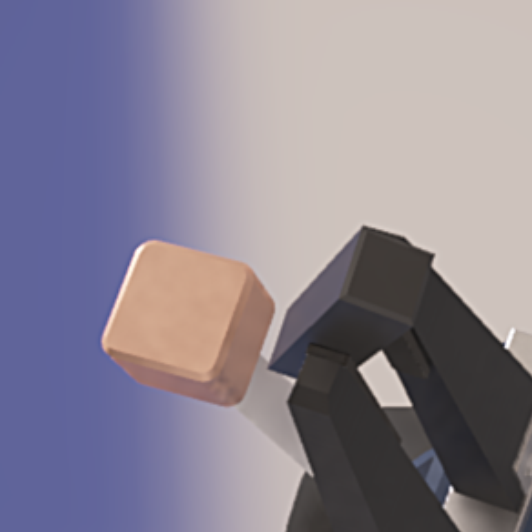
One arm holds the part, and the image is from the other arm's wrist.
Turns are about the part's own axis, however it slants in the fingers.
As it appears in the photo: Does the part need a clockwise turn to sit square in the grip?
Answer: yes
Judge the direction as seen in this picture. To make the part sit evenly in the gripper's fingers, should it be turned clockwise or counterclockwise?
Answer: clockwise
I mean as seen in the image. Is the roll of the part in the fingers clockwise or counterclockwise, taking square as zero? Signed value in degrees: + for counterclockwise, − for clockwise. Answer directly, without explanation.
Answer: 5
